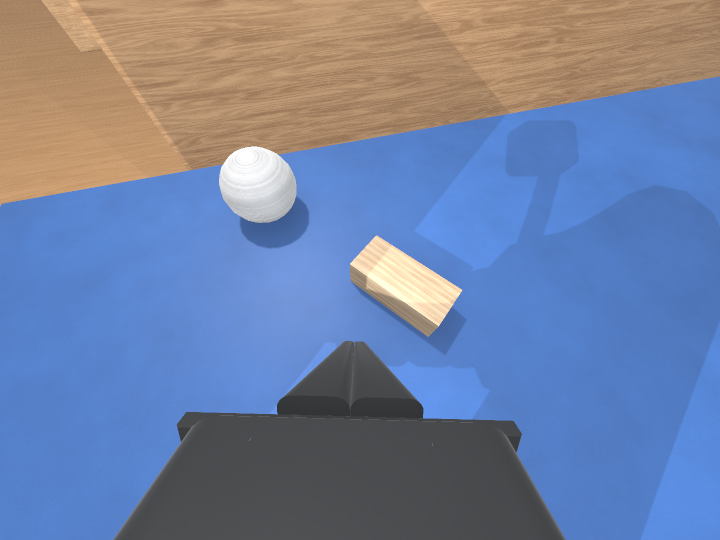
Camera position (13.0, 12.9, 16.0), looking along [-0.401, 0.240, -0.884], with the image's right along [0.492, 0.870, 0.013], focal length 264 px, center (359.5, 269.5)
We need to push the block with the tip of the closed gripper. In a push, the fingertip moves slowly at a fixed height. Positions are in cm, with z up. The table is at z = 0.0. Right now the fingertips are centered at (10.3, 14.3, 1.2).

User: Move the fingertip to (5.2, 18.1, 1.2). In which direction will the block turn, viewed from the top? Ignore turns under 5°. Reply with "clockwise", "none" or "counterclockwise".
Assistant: clockwise

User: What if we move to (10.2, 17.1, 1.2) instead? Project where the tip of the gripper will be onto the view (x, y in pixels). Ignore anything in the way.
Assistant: (395, 320)

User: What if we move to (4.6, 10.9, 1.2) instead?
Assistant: (259, 291)

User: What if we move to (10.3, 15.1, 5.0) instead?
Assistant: (370, 318)
